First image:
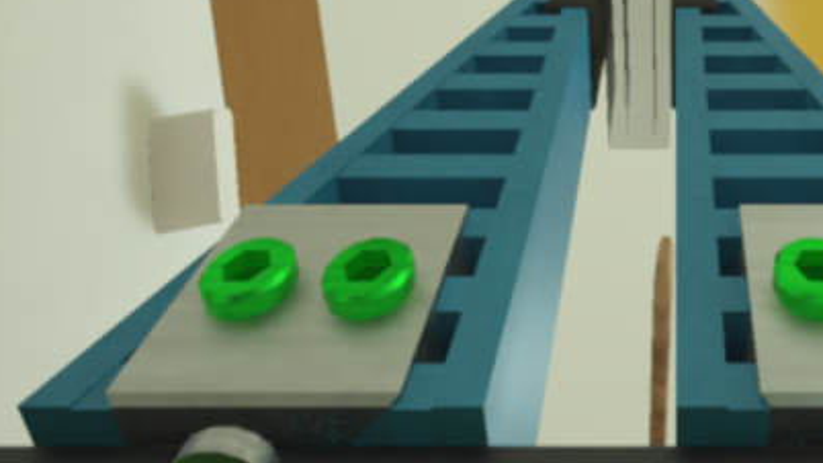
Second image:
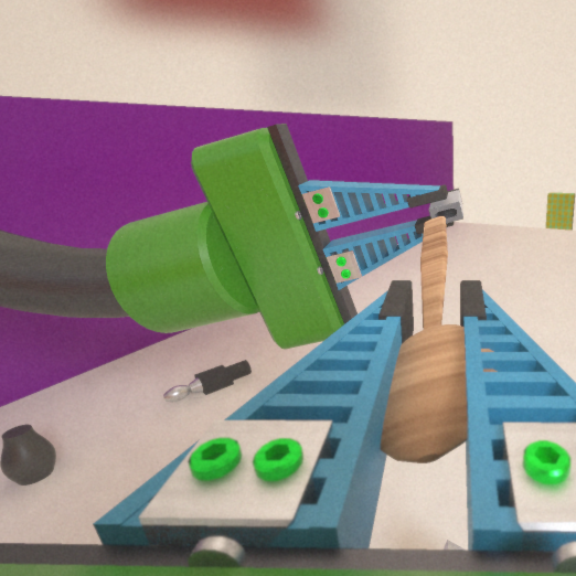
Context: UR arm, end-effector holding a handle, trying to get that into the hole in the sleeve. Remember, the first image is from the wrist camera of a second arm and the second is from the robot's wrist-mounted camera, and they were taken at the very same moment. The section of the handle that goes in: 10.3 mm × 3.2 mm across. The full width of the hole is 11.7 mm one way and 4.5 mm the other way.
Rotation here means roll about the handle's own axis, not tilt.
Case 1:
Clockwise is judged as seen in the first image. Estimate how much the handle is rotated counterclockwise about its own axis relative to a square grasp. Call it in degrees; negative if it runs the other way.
-18
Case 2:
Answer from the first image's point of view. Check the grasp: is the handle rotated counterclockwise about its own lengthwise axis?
no
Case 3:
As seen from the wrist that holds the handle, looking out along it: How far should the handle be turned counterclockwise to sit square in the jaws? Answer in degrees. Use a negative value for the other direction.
-18
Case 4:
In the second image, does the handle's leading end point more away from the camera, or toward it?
away
